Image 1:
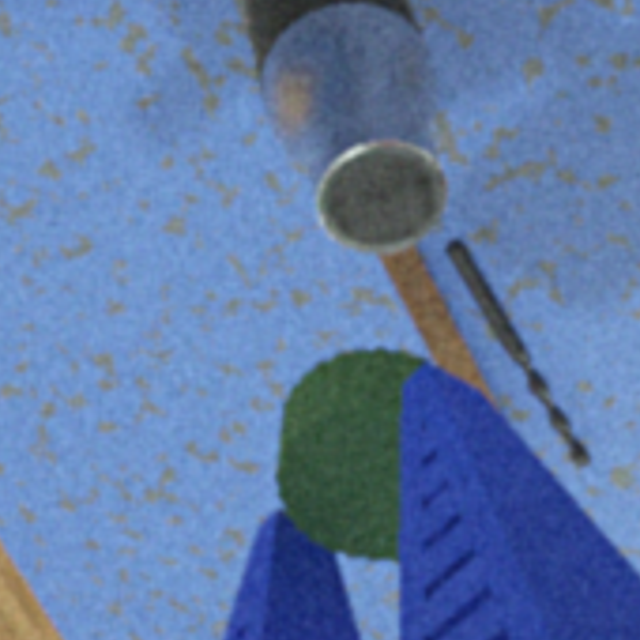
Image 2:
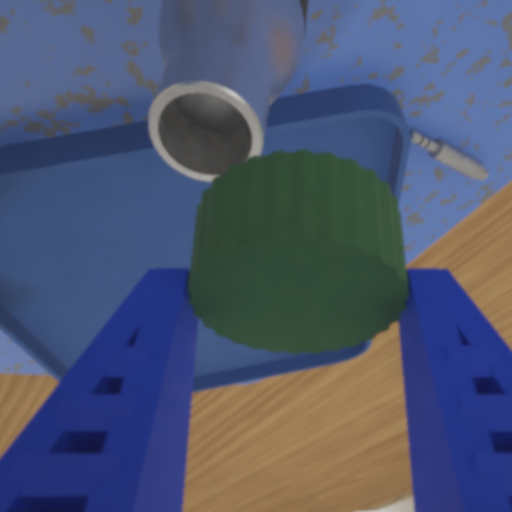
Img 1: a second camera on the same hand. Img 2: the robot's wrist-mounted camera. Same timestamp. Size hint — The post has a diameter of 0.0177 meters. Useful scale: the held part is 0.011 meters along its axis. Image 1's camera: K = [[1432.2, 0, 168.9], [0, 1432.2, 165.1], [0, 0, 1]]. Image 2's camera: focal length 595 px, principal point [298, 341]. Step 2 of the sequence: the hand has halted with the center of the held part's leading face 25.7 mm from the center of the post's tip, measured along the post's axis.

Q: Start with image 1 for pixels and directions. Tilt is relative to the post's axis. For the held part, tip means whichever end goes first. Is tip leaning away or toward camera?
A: away
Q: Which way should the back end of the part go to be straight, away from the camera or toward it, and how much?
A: Away from the camera, 4 degrees.
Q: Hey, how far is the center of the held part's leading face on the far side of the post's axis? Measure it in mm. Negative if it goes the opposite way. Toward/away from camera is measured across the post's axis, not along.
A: 15
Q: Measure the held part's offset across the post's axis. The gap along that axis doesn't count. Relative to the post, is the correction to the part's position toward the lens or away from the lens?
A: Toward the lens
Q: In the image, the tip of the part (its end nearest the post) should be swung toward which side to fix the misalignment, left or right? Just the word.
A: left
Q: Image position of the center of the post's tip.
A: [383, 200]
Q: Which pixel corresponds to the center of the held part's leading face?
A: [377, 426]
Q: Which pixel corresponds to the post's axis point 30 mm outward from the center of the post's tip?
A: [425, 337]
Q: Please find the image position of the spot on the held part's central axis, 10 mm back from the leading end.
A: [377, 480]
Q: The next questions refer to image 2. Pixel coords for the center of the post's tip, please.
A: [205, 136]
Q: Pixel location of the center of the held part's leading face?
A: [298, 225]
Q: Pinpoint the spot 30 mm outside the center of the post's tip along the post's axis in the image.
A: [167, 282]
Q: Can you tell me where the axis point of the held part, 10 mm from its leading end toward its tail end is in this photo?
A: [298, 297]
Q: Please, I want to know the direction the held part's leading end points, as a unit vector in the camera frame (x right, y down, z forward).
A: [0.00, -0.88, 0.47]
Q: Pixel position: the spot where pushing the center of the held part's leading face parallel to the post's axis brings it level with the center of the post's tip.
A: [310, 102]
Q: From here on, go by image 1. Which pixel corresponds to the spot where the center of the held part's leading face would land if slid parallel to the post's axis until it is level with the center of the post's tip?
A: [348, 304]
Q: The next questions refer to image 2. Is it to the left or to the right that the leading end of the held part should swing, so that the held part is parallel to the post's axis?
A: right
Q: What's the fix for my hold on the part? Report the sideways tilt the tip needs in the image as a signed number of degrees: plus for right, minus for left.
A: 5°
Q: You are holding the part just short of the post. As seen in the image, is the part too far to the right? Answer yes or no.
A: Yes
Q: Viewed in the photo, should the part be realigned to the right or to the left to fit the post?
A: Left
